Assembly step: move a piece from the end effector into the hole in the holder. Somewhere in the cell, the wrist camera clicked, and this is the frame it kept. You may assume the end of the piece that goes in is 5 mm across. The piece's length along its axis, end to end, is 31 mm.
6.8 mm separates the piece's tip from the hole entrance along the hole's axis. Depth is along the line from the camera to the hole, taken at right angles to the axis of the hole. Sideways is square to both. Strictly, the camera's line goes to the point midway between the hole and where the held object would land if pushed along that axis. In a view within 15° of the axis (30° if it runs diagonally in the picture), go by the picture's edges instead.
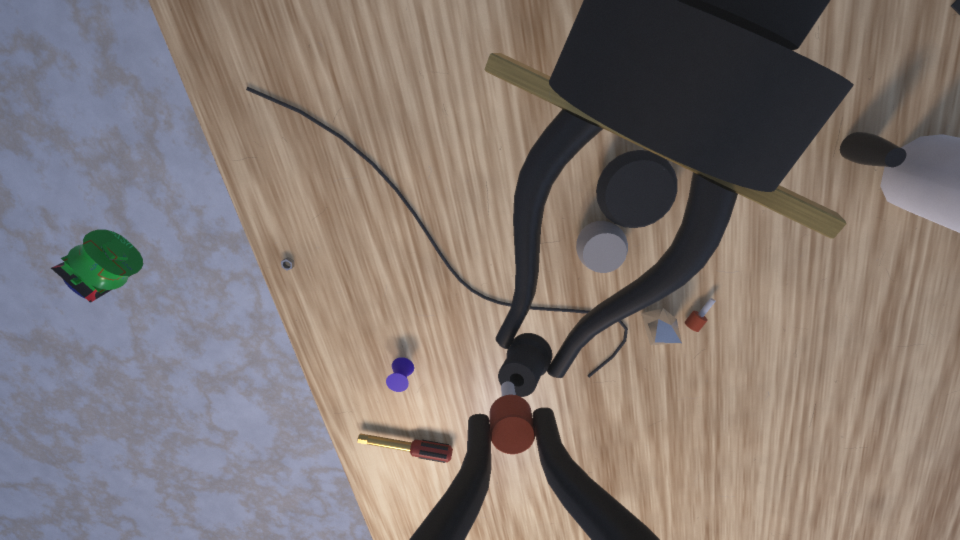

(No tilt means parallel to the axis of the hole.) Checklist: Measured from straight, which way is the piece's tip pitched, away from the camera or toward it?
The tip is pitched 12° away from the camera.

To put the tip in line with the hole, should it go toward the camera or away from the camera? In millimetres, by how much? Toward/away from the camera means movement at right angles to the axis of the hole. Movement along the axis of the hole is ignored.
0.0 mm

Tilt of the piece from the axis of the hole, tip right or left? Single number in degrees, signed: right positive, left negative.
-16

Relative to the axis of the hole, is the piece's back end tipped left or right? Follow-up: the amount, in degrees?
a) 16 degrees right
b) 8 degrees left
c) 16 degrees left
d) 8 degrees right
a

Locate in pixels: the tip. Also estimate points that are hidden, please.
(507, 386)

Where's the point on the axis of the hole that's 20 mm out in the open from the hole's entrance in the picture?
(501, 409)

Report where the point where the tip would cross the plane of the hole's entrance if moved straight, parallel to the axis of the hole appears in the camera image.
(512, 377)
